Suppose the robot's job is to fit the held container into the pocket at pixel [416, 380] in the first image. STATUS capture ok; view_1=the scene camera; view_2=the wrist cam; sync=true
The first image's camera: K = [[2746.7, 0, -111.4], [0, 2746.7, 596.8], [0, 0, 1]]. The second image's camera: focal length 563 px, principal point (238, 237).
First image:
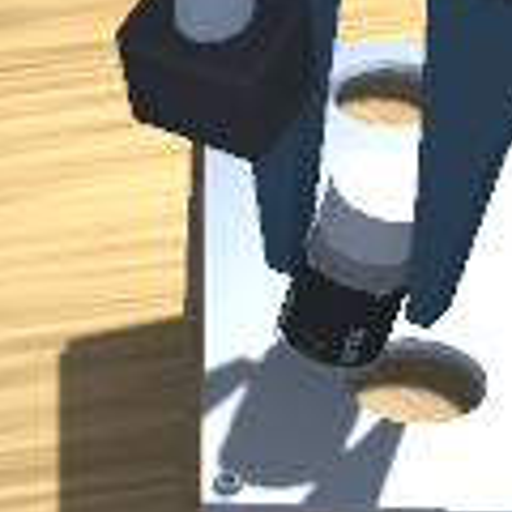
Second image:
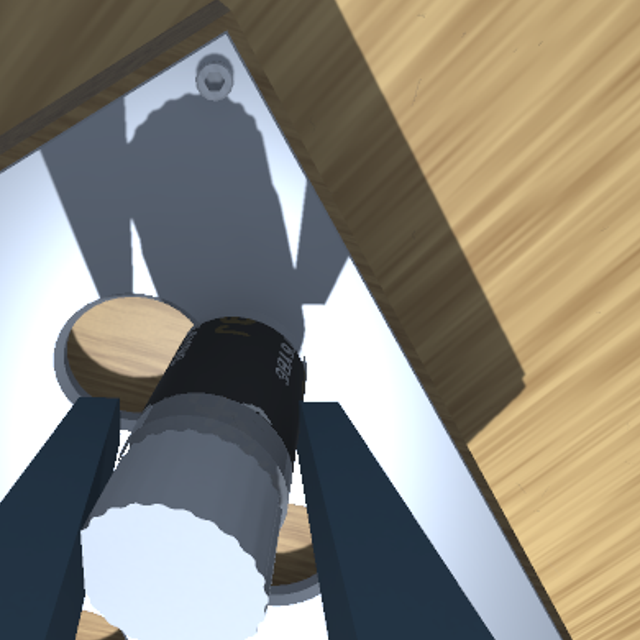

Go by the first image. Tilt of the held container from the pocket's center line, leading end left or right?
Left
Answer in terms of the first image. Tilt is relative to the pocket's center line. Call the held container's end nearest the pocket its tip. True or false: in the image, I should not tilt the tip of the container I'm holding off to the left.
True
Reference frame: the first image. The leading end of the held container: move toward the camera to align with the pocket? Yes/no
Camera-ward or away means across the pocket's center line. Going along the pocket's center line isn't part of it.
Yes
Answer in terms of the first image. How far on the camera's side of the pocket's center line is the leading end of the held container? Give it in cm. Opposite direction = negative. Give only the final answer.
-0.67
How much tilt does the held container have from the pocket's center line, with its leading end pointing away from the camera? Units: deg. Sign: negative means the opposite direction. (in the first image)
6
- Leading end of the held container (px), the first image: (326, 345)
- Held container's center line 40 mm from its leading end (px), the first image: (378, 207)
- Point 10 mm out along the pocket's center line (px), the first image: (421, 342)
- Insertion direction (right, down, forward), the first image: [0.04, 0.74, 0.67]
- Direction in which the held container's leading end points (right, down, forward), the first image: [-0.15, 0.64, 0.75]
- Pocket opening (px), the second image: (134, 365)
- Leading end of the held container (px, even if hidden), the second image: (244, 361)
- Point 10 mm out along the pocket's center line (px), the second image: (126, 397)
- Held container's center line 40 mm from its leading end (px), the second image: (183, 538)
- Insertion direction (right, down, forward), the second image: [-0.03, -0.34, 0.94]
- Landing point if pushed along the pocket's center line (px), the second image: (243, 354)
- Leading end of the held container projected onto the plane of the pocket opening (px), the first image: (325, 353)
